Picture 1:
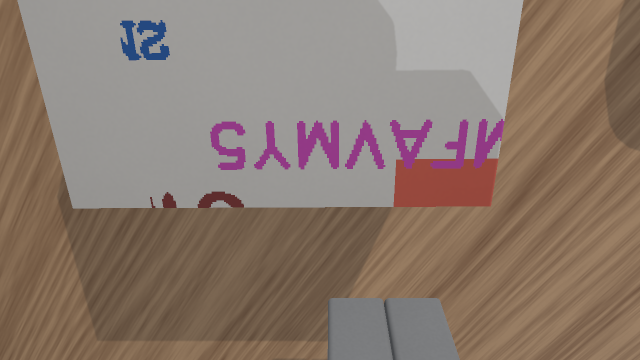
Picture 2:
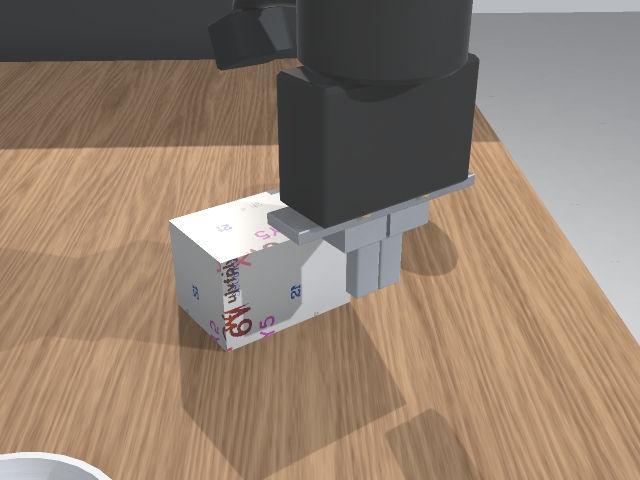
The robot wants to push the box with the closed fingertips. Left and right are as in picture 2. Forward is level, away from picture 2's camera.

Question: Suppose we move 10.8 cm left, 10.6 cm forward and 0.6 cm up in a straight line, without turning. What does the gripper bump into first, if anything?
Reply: The box
